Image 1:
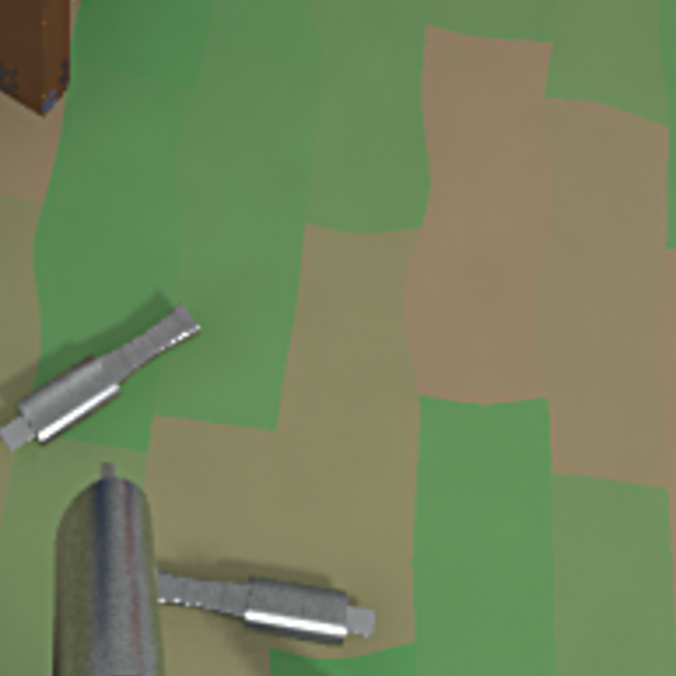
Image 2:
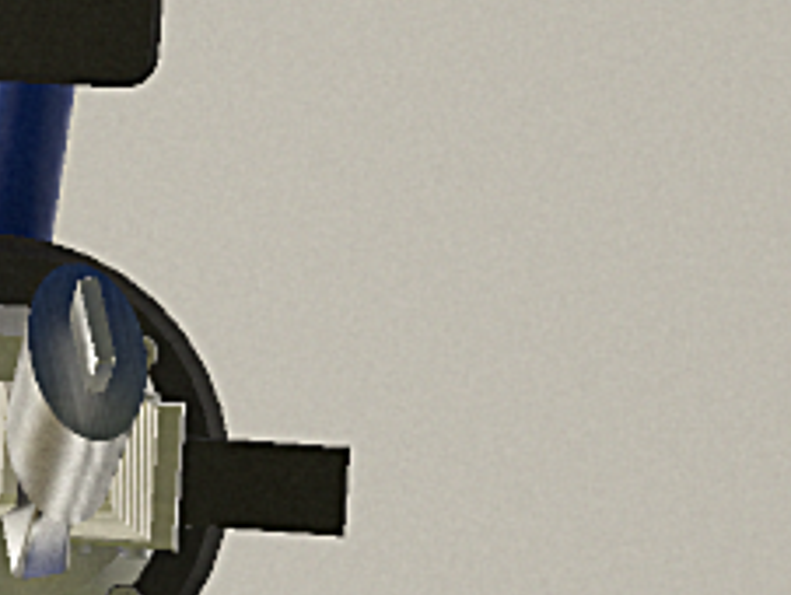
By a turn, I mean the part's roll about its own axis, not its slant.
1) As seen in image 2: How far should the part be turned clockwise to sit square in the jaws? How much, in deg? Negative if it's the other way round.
14

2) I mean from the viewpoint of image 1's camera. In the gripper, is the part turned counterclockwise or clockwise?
clockwise

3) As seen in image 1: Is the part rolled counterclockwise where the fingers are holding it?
no

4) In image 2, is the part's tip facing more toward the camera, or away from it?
toward

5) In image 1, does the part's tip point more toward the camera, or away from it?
away

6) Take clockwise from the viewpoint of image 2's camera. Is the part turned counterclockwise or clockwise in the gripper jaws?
counterclockwise
